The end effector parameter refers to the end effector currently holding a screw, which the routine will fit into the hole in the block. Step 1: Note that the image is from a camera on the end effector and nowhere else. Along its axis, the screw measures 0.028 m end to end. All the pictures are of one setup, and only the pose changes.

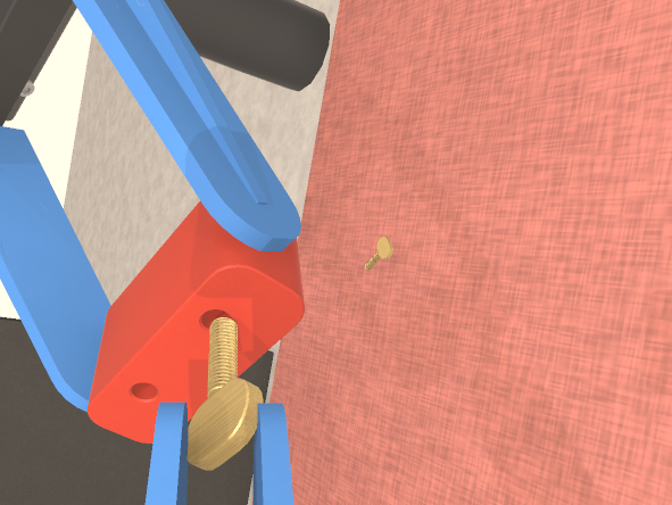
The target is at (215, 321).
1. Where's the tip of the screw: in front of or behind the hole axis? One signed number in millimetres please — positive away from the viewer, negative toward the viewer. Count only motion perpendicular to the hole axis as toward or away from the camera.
0

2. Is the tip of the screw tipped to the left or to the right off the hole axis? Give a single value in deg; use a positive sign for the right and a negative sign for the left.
0

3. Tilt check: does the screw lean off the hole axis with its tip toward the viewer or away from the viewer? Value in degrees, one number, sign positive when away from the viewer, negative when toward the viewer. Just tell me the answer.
0

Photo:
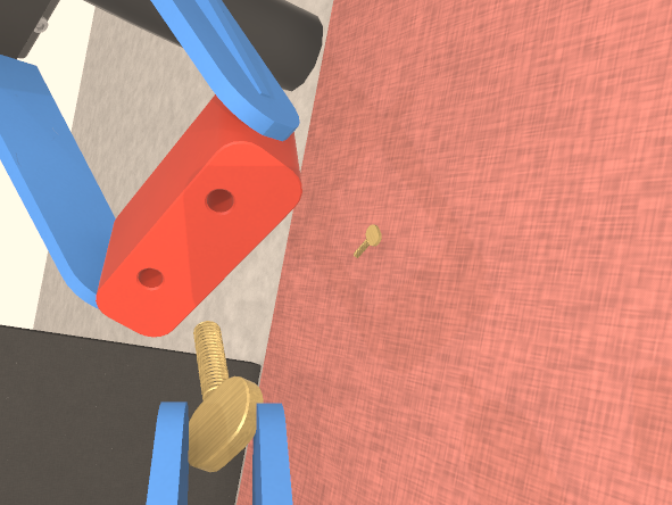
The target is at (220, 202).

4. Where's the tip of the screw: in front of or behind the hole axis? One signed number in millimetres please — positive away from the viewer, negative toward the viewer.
12

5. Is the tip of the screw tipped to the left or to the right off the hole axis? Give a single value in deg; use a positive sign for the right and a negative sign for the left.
-8

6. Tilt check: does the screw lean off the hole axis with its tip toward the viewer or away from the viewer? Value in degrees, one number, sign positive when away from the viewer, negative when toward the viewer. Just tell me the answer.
1

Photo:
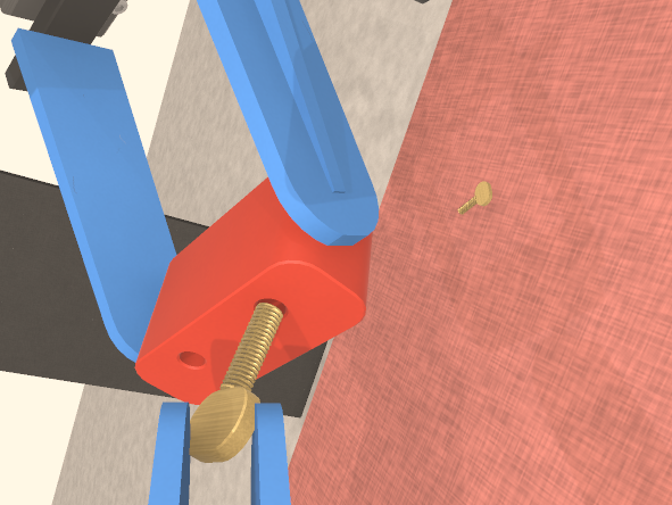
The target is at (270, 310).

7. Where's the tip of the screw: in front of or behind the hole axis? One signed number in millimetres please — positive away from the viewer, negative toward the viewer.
-1

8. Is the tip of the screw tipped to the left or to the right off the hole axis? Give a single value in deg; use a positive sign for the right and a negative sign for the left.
11

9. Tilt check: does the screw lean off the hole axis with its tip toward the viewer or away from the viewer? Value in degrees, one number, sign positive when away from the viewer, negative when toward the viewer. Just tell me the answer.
-11

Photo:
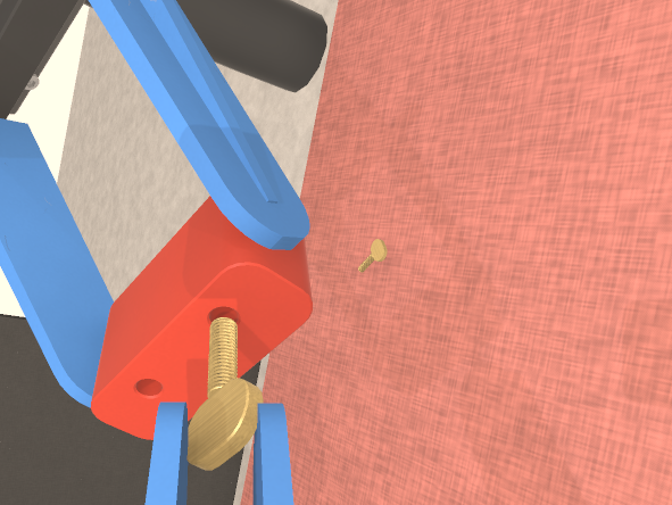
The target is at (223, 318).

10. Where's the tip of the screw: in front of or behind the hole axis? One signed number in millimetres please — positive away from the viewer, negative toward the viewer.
0

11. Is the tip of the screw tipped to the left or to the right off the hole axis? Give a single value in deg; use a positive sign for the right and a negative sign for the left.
0

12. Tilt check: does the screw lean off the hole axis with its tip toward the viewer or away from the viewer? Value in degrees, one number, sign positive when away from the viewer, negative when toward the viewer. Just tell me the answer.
0

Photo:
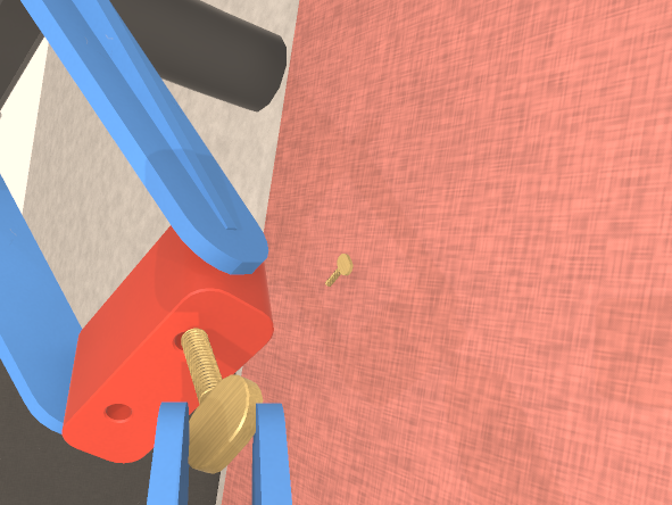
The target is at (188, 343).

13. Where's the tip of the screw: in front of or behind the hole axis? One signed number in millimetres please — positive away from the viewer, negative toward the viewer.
-4

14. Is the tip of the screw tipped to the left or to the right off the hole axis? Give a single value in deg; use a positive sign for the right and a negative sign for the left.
-11

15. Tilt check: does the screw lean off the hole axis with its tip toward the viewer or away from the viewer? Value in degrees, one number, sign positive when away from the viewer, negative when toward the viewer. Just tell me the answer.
5
